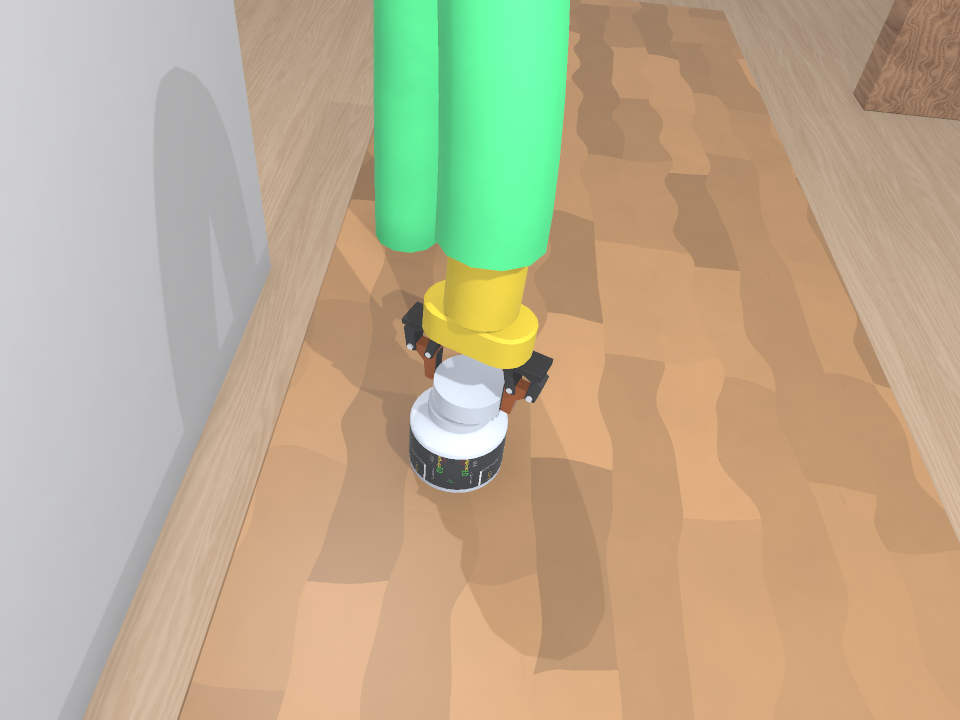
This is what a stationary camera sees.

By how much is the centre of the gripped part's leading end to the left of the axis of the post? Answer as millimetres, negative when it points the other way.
-5
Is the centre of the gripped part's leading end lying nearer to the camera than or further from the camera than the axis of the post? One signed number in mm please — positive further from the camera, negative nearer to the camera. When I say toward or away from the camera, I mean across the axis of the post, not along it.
-2
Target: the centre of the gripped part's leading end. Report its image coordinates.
x=468, y=396
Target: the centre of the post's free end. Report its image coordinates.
x=460, y=399
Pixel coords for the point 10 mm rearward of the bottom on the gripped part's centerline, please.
x=469, y=387
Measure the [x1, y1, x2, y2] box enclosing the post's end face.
[429, 377, 492, 423]
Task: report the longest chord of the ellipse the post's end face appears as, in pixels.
62
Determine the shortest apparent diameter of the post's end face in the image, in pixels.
46
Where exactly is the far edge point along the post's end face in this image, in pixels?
x=463, y=377
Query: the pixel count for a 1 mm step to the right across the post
1.3
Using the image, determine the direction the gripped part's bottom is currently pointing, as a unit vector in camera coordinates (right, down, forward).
[-0.11, 0.69, 0.71]
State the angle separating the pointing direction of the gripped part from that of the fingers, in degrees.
0
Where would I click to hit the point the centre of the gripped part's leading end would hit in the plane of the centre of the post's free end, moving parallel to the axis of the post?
x=467, y=402
